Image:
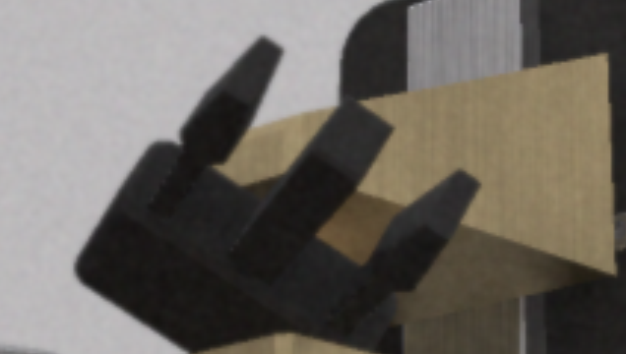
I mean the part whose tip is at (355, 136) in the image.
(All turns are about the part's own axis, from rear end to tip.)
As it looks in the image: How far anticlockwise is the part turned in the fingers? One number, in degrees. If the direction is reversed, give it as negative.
-27

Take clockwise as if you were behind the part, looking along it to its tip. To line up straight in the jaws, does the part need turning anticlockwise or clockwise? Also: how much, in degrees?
Clockwise, 27°

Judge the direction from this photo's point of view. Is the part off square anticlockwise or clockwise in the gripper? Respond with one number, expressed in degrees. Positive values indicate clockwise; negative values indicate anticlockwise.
27

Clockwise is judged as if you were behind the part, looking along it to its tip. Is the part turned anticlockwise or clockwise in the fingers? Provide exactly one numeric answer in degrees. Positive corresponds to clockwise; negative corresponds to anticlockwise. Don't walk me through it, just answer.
-27
